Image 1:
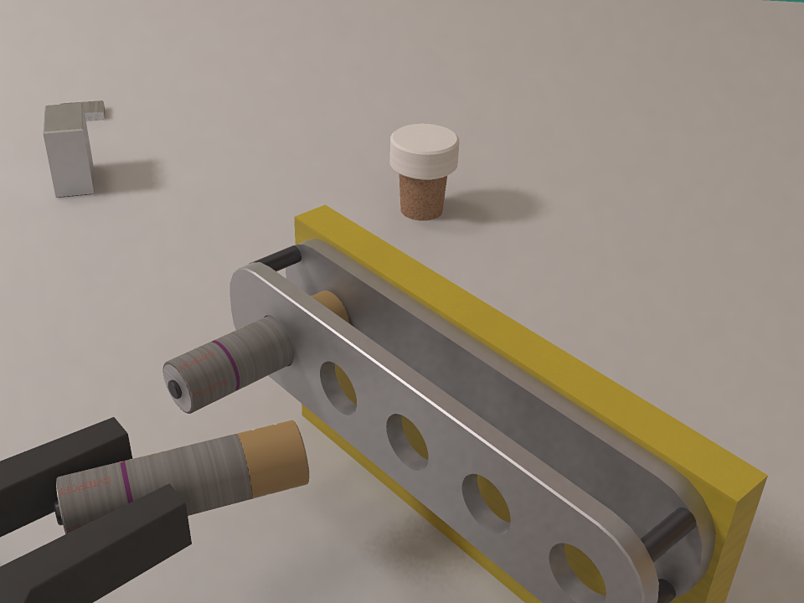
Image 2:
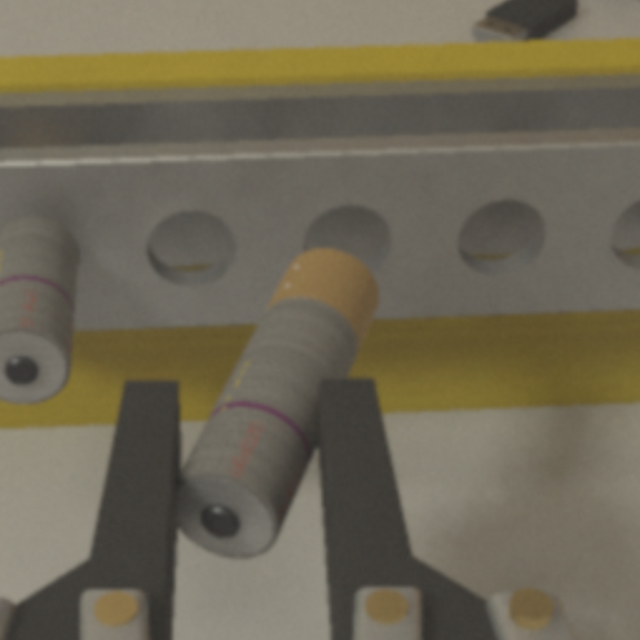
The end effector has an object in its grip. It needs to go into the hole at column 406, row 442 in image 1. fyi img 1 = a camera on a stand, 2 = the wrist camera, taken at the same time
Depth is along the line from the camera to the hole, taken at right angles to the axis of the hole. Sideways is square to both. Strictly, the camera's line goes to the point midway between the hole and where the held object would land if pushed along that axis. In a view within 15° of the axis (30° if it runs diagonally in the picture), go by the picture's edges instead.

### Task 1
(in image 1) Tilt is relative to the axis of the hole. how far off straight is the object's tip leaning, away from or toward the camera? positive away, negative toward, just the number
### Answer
-15.2°
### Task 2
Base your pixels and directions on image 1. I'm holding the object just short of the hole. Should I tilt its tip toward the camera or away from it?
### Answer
Away from the camera.
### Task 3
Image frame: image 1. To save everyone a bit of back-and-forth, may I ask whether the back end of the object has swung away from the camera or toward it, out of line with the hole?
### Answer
Away
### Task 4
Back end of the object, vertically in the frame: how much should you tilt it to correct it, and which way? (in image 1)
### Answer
15.3°, down
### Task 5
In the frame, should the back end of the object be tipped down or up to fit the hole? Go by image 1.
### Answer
down
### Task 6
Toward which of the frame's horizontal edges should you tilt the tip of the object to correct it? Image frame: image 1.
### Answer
Toward the top edge
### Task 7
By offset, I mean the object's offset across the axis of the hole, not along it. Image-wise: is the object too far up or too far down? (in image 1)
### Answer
Too far up
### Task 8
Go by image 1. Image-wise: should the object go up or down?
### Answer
Down
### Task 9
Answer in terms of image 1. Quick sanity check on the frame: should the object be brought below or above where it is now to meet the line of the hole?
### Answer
Below
